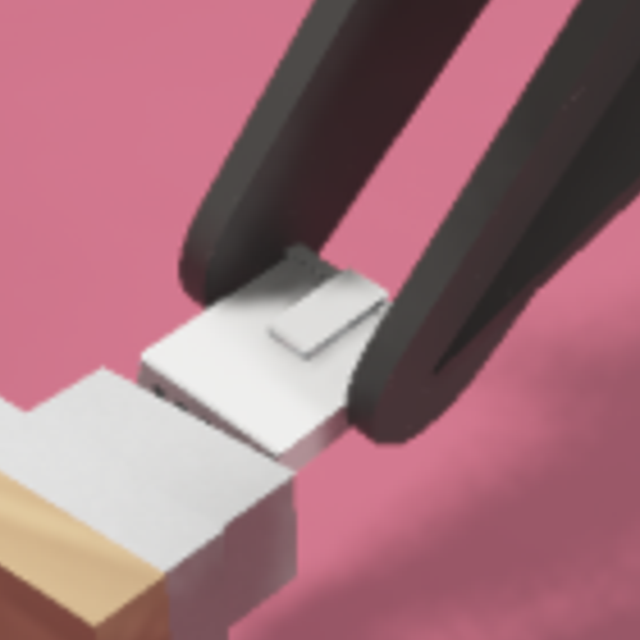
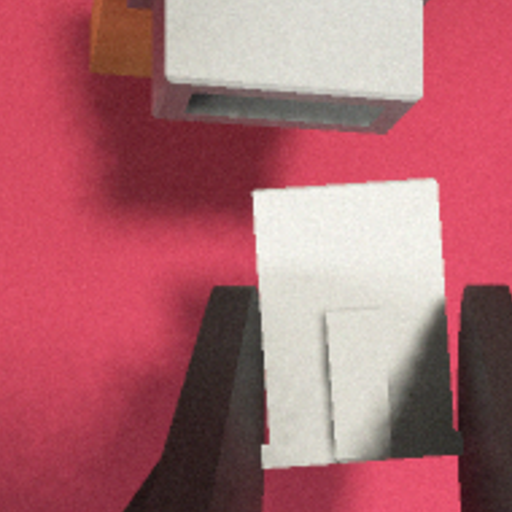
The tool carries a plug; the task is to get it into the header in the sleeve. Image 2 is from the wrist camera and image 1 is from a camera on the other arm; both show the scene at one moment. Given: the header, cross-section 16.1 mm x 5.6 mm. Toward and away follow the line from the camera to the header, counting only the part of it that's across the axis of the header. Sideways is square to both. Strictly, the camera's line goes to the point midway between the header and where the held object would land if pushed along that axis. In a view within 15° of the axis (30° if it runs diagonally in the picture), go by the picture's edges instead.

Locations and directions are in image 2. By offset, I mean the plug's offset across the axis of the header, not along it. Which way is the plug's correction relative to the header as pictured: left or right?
Left

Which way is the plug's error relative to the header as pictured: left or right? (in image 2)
Right

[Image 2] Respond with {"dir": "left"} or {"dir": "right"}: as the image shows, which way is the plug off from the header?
{"dir": "right"}

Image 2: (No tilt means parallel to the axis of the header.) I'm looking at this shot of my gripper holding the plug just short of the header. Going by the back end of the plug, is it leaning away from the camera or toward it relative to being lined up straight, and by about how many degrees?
Away from the camera, 3°

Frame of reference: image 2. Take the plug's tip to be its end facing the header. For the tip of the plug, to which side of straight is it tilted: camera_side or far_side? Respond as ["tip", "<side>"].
["tip", "camera_side"]

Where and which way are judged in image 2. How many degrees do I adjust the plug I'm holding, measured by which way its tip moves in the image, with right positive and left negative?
4°

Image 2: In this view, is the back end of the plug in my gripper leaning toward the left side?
No

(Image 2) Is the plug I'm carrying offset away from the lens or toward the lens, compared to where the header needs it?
It's offset away from the lens.

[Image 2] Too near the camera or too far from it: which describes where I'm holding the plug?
Too far from it.

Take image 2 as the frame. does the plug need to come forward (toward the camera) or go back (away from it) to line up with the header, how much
forward, 3 mm
